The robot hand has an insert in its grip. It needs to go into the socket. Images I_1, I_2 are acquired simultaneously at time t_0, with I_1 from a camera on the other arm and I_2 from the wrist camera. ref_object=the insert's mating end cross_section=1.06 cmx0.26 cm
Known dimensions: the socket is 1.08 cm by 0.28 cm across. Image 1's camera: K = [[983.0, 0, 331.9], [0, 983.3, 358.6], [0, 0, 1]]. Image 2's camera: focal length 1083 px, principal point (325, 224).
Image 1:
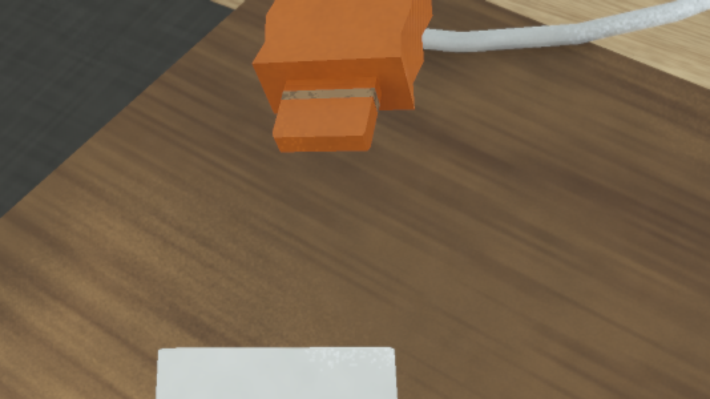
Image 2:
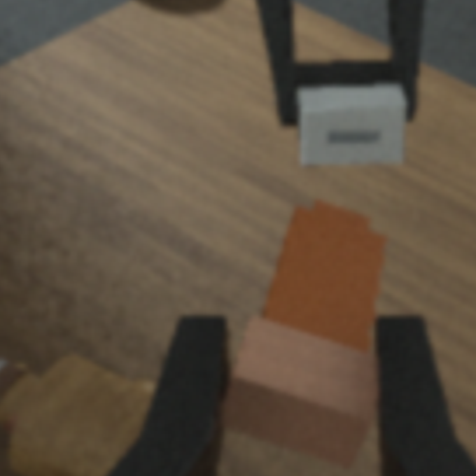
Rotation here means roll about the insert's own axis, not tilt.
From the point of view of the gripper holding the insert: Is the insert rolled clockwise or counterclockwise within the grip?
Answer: Clockwise

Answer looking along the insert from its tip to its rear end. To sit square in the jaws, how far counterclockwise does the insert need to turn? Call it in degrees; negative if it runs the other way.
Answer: -17.6
